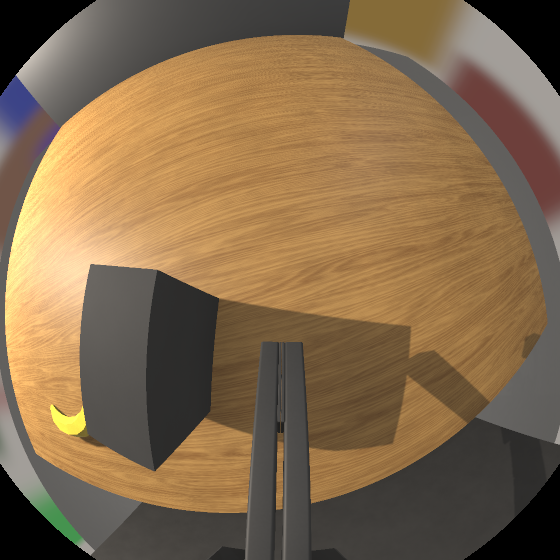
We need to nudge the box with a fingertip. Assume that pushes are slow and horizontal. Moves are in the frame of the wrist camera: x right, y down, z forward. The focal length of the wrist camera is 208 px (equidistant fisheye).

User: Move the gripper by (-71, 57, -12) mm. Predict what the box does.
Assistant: It slides, and turns clockwise by about 20° (seen from above).

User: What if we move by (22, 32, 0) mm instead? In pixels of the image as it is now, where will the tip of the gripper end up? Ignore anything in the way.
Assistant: (323, 406)

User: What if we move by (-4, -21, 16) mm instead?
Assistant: (274, 304)

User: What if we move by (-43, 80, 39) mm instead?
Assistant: (225, 426)

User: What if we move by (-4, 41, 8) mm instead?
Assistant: (274, 412)
